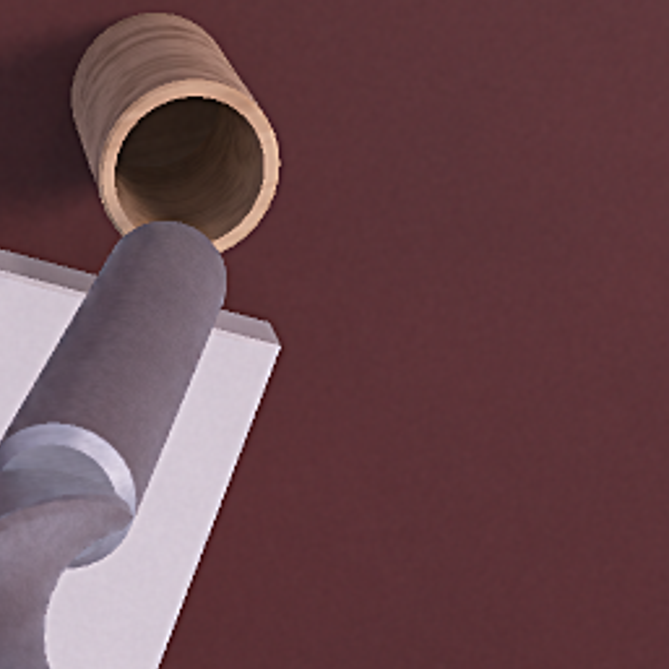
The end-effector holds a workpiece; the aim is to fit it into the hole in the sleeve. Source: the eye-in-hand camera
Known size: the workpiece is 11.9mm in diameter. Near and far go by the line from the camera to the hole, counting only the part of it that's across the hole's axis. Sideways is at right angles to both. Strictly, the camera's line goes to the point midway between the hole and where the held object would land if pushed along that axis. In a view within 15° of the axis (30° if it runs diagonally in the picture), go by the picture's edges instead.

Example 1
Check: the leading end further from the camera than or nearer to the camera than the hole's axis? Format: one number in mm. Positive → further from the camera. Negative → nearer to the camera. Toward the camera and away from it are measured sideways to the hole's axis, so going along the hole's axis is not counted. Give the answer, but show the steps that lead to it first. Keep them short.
Leading end at (167, 277), hole at (189, 173)
Gap along the axis ≈ 10.0 mm
Pushed straight in, it lands at (155, 247)
Its miss has a component of 52.2 px further from the camera
Scale that way ≈ 9.61 px/mm
Offset = 52.2 / 9.61 = 5.4 mm
So: 5.4
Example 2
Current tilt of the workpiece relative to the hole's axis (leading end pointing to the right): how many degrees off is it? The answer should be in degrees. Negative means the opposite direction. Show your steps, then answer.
Leading end at (167, 277)
50 mm back along its center line: (70, 471)
If it were straight, that would be at (245, 474)
The difference has a component of 157.4 px to the left
At about 13.05 px/mm, that's 157.4 / 13.05 = 12.1 mm
Its back end leans asin(12.1 / 50) = 14° that way, so its leading end points to the right
So: 14
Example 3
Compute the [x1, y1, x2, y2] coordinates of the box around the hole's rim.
[114, 97, 264, 246]
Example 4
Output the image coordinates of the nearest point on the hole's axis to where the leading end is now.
(202, 200)
